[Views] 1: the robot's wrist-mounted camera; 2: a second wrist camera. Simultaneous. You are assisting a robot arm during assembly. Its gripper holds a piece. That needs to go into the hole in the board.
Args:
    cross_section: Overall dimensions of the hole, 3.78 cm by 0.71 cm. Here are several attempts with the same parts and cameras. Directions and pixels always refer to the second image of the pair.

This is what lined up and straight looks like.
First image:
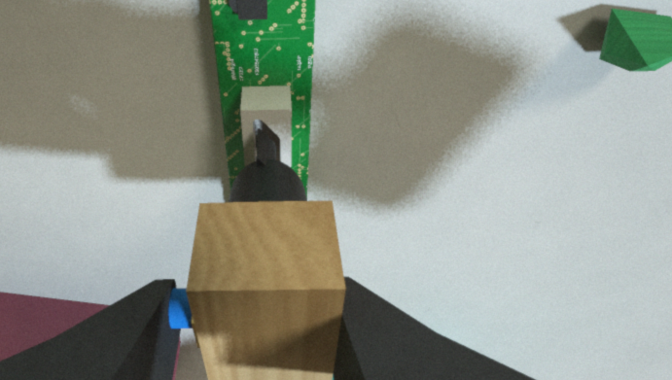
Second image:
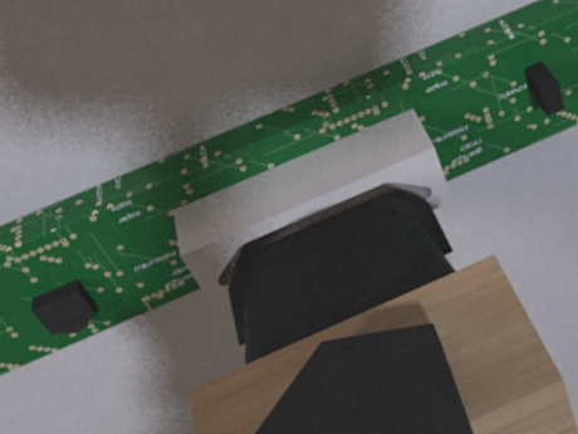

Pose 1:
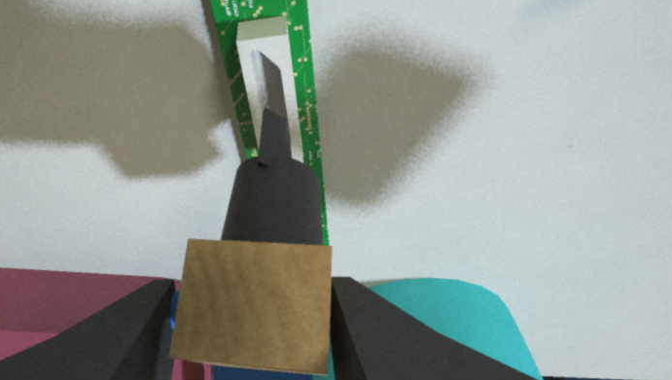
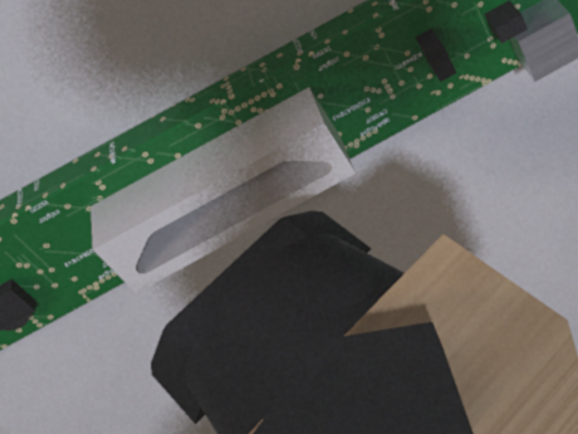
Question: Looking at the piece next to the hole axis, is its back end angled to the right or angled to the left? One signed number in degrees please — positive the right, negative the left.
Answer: 25
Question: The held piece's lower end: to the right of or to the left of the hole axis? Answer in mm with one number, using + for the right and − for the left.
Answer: -2.0
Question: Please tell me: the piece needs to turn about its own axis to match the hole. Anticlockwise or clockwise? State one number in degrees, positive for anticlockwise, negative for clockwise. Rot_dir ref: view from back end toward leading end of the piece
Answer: 3

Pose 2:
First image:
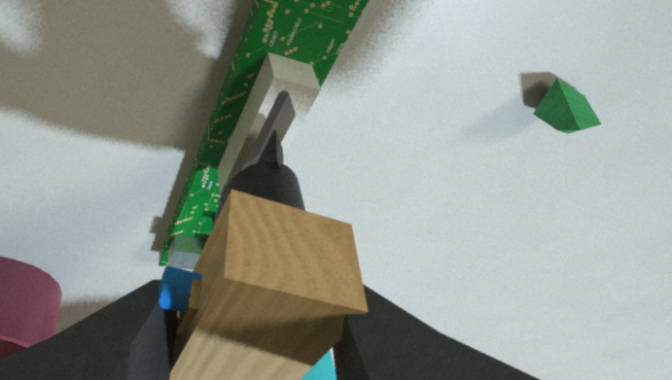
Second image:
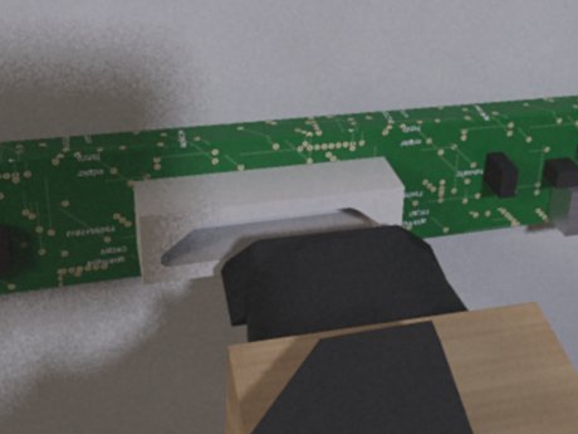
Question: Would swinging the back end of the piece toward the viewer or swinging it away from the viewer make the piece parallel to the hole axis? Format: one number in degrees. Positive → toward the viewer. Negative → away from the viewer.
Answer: 8
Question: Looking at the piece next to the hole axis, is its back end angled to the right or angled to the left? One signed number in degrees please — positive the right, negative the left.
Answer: -4
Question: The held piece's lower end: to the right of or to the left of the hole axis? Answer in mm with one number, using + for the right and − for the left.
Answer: 7.0
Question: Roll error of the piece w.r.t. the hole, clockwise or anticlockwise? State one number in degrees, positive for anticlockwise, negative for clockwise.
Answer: 0
